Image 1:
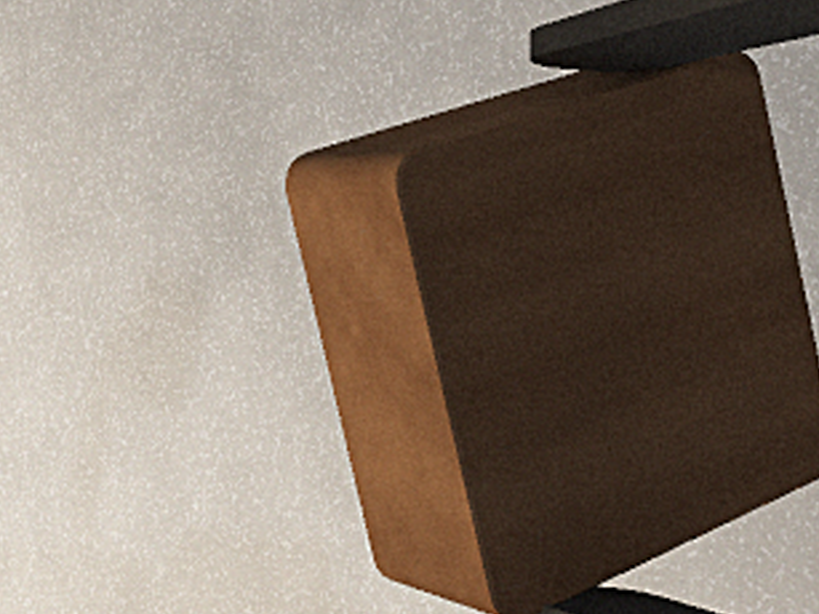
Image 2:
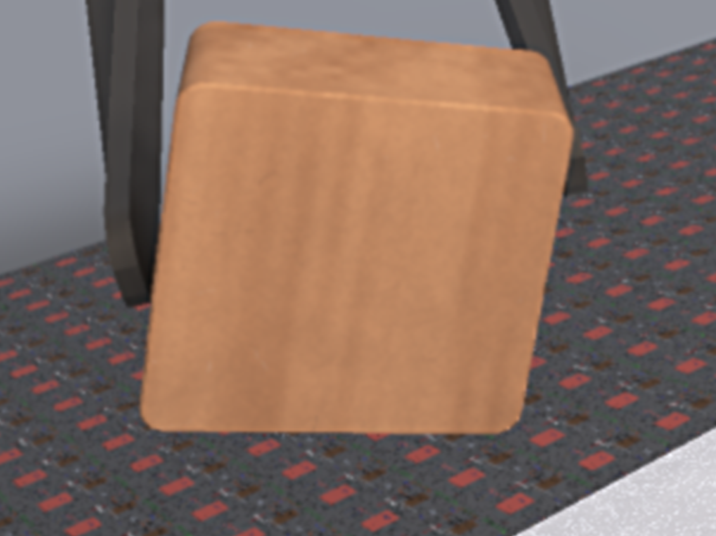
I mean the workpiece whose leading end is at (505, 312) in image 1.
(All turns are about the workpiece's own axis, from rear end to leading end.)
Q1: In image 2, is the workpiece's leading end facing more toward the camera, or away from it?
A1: toward

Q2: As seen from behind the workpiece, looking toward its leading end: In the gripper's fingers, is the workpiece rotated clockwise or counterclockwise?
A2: counterclockwise

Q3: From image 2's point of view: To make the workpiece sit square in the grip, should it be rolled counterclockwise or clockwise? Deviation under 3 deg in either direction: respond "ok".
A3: counterclockwise

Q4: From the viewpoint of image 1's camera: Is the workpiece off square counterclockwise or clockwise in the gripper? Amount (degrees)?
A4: counterclockwise, 19 deg
